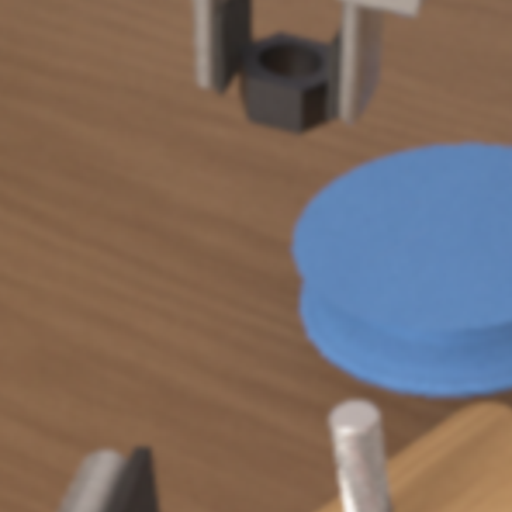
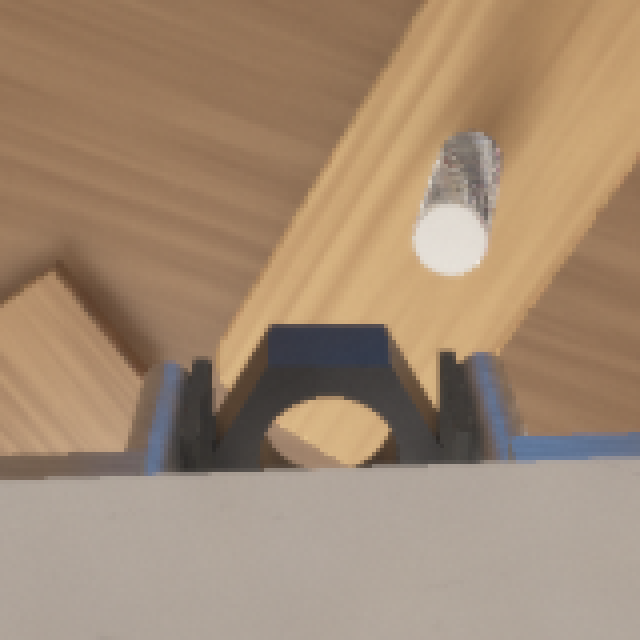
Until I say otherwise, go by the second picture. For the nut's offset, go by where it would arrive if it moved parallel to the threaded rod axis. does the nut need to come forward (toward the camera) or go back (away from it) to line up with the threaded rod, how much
back, 5.1 mm
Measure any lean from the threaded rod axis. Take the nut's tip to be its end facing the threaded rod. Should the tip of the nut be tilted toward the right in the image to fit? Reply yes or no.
yes
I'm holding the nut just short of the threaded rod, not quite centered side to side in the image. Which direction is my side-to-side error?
Leftward.
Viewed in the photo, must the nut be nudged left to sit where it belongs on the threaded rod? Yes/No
No
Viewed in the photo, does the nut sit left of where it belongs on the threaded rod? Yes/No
Yes
